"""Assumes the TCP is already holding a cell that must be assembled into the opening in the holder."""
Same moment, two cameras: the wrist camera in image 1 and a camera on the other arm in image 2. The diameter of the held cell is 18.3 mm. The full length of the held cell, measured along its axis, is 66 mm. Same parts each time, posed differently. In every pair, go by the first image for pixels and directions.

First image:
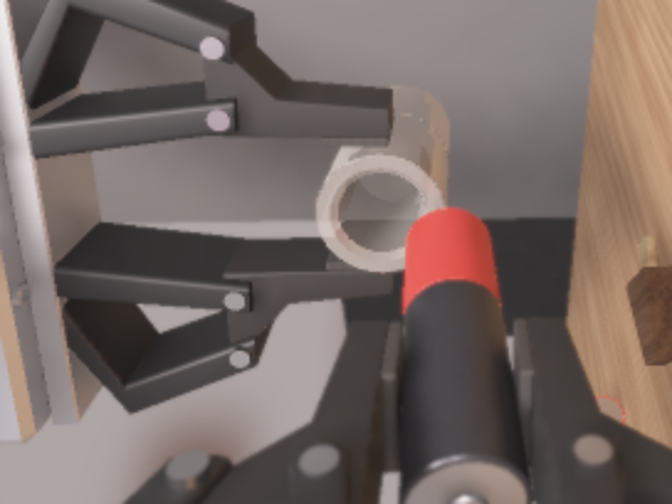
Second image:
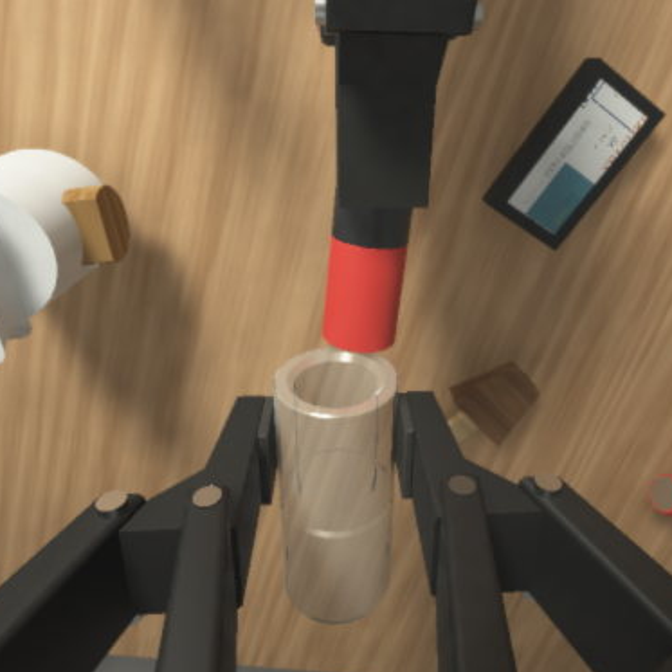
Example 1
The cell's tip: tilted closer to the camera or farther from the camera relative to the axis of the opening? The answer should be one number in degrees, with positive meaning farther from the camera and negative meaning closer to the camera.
-5
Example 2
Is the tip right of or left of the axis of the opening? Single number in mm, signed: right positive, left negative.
15.1
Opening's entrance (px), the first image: (381, 215)
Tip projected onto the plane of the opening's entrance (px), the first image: (448, 239)

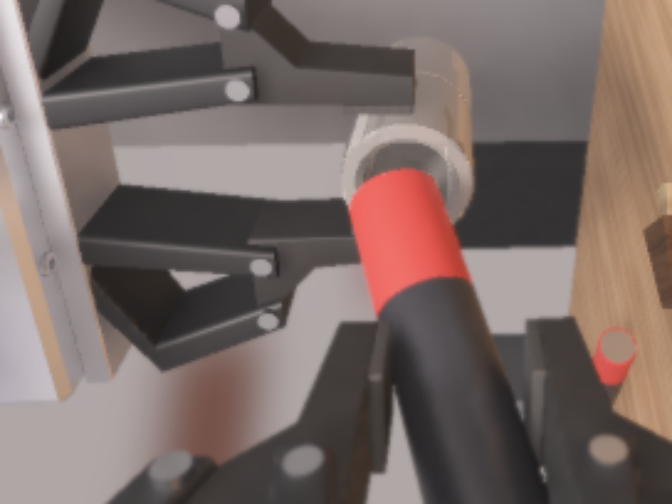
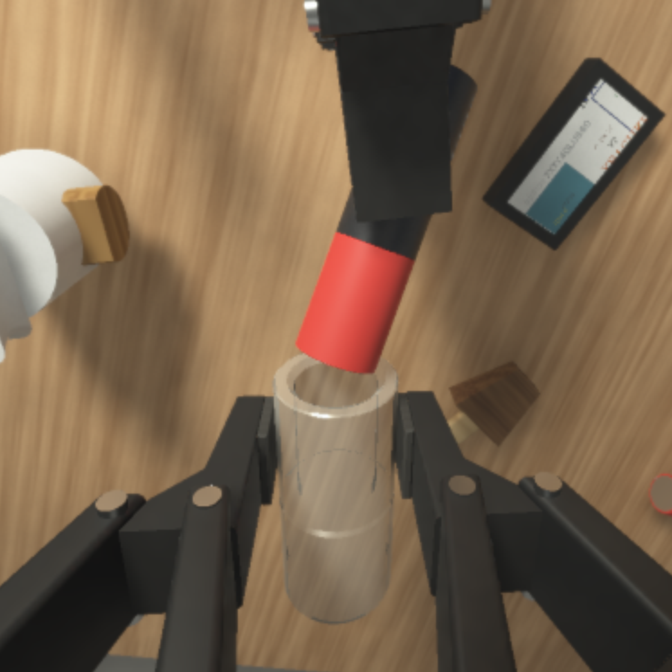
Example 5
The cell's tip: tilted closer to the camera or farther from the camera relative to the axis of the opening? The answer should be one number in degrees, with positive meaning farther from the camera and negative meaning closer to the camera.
-18
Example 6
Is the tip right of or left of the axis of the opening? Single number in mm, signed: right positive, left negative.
-2.2
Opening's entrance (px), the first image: (407, 184)
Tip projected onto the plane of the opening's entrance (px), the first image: (396, 183)

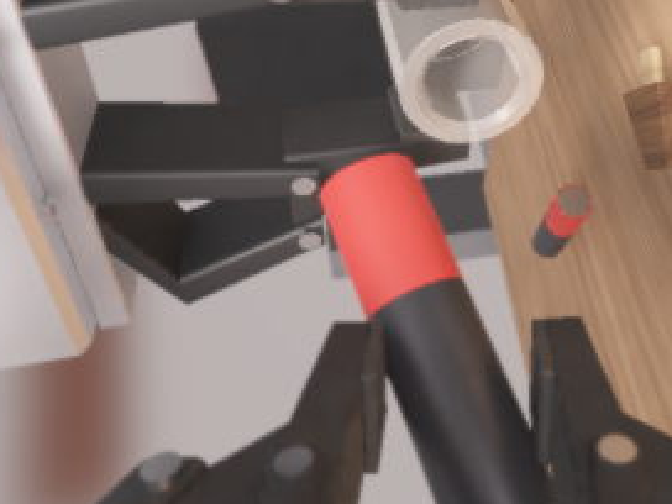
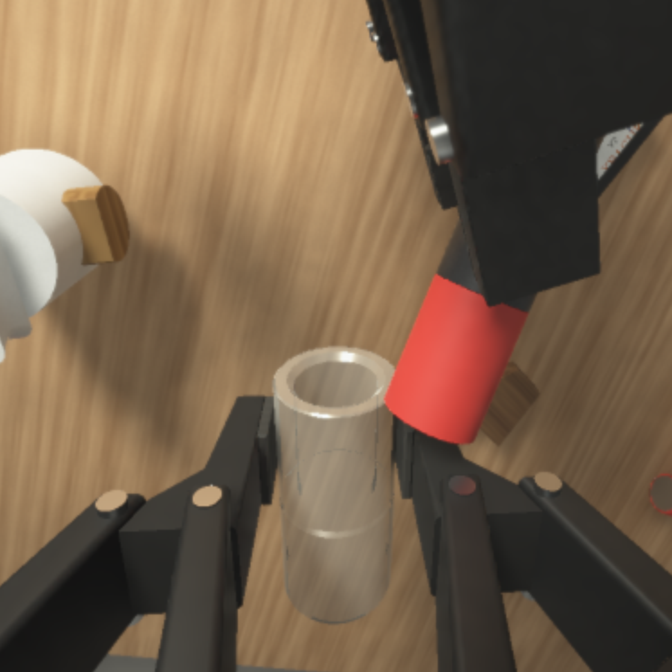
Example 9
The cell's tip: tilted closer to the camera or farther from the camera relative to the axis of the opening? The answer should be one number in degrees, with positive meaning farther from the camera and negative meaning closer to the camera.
-25
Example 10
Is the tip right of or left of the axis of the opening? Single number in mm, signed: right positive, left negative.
-24.0
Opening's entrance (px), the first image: (473, 85)
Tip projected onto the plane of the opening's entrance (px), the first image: (364, 166)

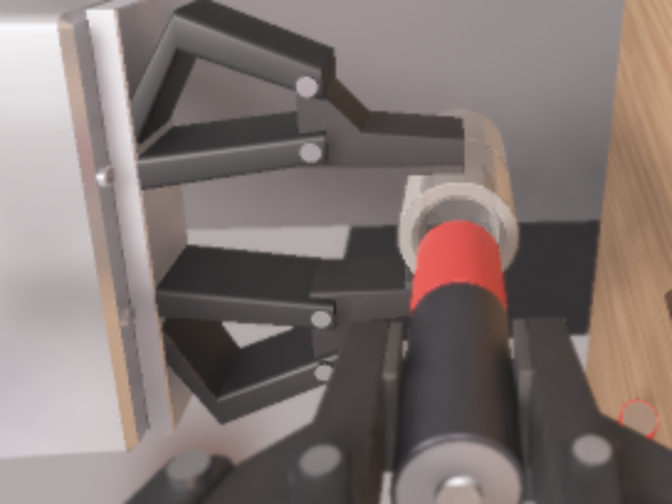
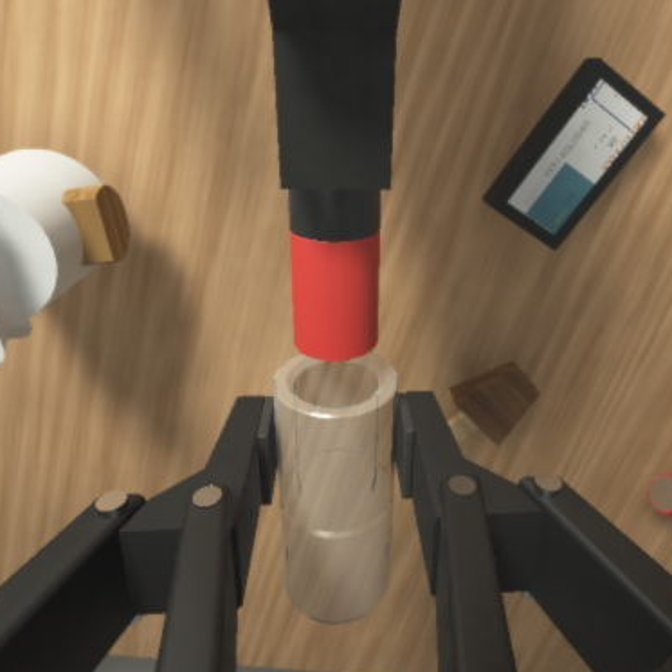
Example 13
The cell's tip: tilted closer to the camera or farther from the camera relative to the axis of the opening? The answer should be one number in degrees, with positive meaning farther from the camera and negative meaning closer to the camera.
0
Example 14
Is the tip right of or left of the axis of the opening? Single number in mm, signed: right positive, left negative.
0.0
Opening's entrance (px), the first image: (458, 238)
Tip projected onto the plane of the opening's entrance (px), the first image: (458, 238)

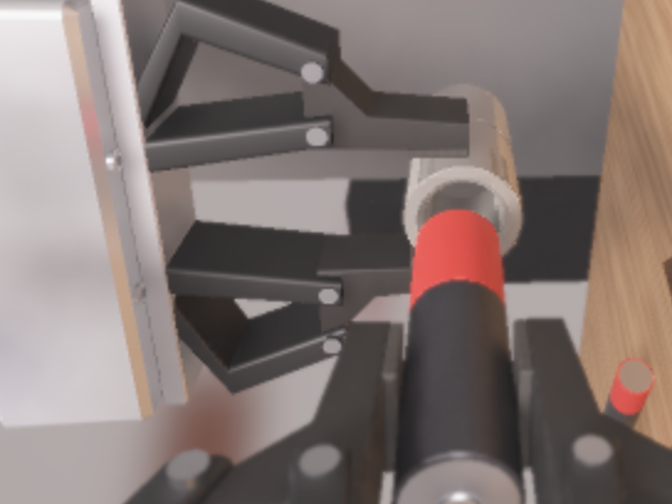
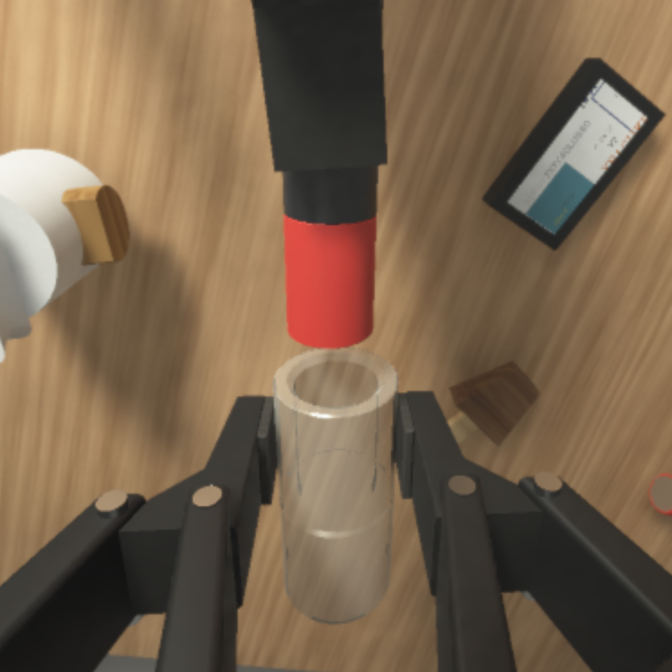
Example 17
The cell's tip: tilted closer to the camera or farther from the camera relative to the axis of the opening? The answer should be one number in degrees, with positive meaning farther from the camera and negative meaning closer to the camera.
-1
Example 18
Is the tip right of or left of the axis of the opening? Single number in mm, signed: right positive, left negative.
-1.3
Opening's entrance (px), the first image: (463, 220)
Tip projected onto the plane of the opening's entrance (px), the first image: (457, 216)

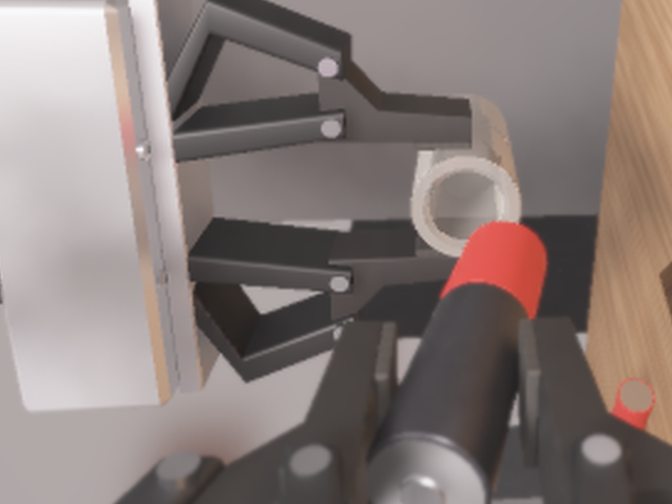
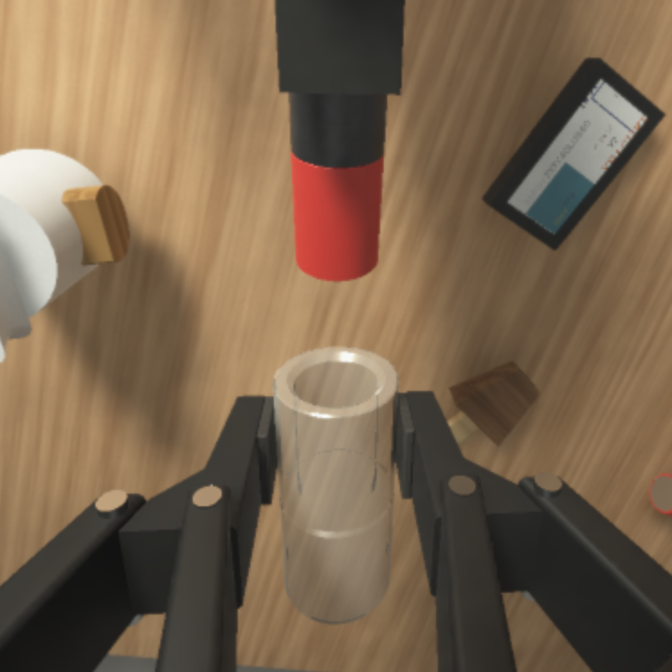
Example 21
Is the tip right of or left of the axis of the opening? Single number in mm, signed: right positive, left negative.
8.2
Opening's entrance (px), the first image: (466, 208)
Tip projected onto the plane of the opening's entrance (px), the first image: (499, 209)
